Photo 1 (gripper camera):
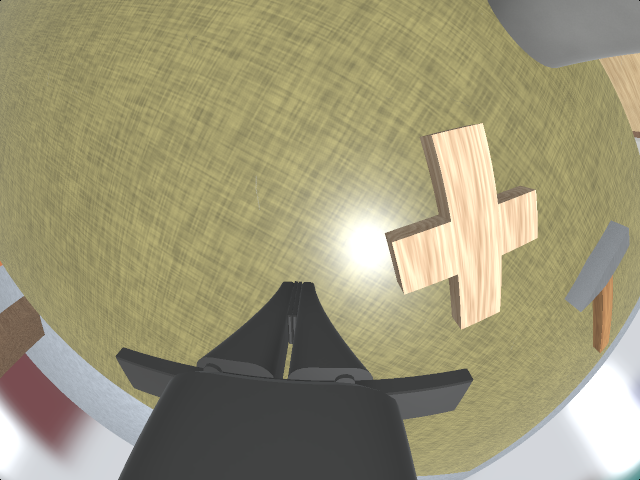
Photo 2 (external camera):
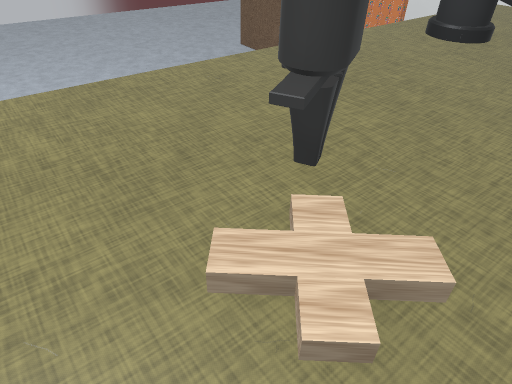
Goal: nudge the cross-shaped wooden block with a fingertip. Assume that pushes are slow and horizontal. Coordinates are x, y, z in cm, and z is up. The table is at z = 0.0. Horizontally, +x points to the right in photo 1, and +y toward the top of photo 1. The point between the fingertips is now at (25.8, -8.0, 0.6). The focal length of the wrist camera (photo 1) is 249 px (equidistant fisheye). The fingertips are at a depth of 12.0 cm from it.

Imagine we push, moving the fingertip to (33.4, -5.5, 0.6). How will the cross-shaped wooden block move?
It slides along with almost no turn.

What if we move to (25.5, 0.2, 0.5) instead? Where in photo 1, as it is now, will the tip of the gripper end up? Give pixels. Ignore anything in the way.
(287, 115)

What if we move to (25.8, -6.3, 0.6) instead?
(297, 261)

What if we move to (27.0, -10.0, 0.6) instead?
(323, 324)
